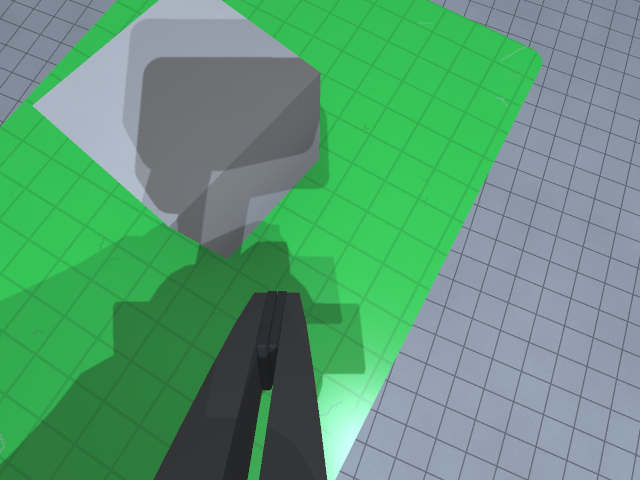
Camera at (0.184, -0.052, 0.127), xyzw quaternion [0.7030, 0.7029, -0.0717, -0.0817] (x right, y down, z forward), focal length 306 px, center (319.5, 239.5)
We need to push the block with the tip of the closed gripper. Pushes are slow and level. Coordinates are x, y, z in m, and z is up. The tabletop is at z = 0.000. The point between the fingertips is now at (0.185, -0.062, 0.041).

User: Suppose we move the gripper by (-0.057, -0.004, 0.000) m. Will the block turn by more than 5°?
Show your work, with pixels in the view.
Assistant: The push goes from (279, 311) to (270, 125).
In the view, it goes mostly up.
The center of mass is at (210, 139). Projected to the push's height, it's at (195, 113).
The push's line passes right of the center of mass.
Pushing up, right of the center of mass, turns it counterclockwise.
Answer: Yes.

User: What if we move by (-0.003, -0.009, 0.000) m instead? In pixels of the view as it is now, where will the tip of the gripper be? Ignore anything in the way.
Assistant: (244, 300)

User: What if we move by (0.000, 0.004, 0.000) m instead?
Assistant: (292, 311)

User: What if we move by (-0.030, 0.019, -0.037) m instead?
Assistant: (337, 237)
